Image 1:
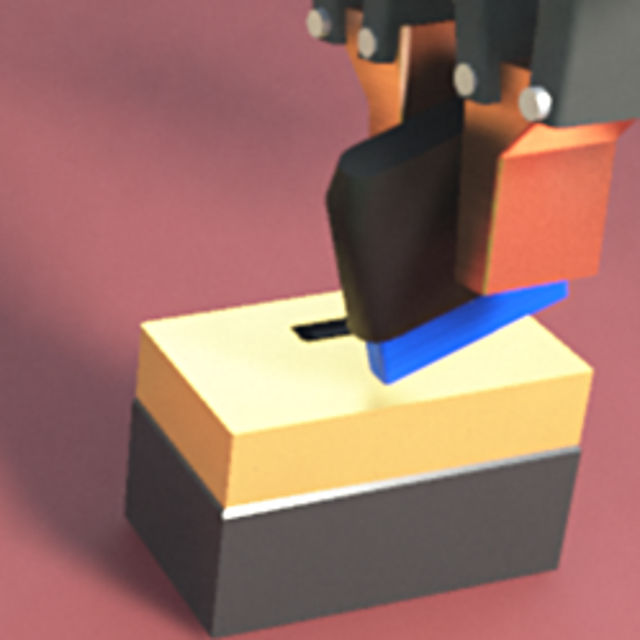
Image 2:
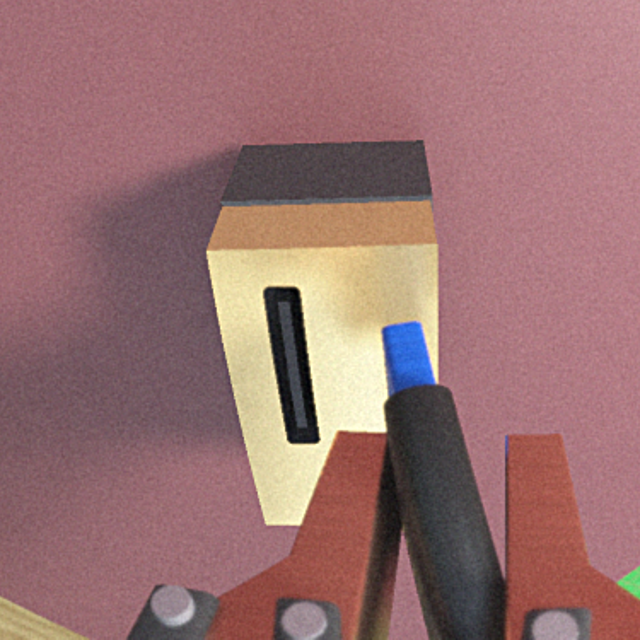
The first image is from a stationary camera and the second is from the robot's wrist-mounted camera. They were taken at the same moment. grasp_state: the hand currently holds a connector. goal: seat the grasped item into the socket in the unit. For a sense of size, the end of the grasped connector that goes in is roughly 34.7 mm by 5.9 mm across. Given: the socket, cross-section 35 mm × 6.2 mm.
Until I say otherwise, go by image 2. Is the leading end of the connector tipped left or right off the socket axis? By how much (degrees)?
9° left
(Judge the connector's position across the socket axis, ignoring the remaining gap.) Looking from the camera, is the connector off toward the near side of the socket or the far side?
Near side
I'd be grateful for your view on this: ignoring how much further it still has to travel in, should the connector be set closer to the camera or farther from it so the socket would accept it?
farther
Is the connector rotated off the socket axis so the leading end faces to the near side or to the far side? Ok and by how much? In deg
19° to the near side
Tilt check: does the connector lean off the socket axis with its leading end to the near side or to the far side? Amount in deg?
19° to the near side
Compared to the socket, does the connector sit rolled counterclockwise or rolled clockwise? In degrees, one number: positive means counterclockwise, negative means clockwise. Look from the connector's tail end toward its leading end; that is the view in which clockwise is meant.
2
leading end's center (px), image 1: (468, 331)
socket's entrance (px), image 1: (386, 319)
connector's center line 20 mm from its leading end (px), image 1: (456, 244)
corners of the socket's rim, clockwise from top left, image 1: (286, 326), (466, 296), (485, 313), (303, 343)
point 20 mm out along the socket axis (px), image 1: (400, 217)
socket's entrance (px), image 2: (292, 372)
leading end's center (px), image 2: (404, 383)
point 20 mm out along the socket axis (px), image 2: (284, 457)
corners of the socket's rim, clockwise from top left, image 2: (261, 286), (300, 285), (321, 444), (287, 444)
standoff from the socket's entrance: 8 mm
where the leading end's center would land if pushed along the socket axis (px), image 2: (402, 353)
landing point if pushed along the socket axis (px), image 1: (461, 371)
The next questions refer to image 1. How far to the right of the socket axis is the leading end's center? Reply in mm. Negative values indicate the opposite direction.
13
